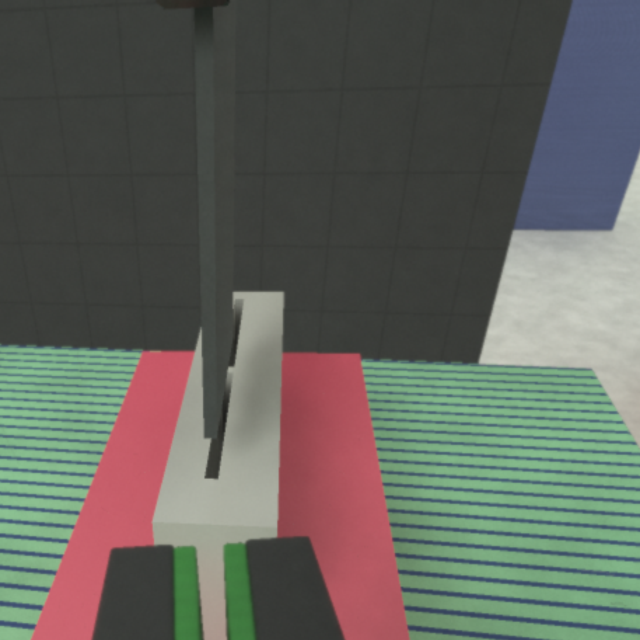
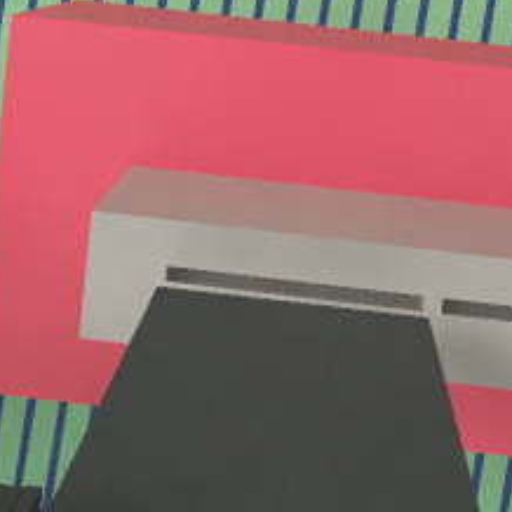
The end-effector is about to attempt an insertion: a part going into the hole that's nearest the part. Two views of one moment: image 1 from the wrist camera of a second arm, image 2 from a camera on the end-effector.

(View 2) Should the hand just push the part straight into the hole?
Yes. It's lined up and straight, so push it straight in.
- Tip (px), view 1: (220, 383)
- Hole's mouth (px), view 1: (220, 419)
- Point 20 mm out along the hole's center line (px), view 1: (219, 338)
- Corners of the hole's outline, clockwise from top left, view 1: (222, 372), (233, 372), (218, 479), (204, 478)
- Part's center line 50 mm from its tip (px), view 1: (218, 127)
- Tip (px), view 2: (291, 308)
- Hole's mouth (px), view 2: (294, 288)
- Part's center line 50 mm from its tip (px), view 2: (275, 468)
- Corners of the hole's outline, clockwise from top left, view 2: (166, 265), (425, 296), (423, 311), (165, 281)
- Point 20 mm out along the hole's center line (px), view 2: (289, 333)
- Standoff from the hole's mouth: 9 mm
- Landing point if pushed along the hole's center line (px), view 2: (293, 288)
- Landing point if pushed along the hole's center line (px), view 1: (220, 419)
